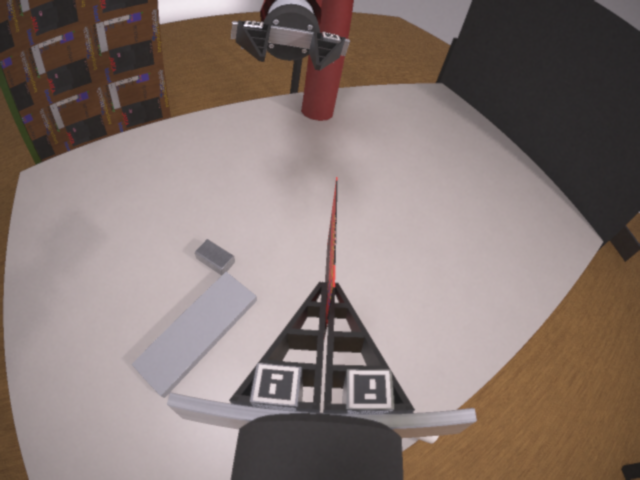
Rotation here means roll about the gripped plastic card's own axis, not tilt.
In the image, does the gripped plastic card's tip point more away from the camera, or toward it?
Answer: Away
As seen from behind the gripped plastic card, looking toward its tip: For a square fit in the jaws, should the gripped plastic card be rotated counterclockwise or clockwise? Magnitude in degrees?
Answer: Counterclockwise, 4 deg
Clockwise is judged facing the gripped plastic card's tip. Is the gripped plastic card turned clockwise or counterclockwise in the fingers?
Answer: Counterclockwise
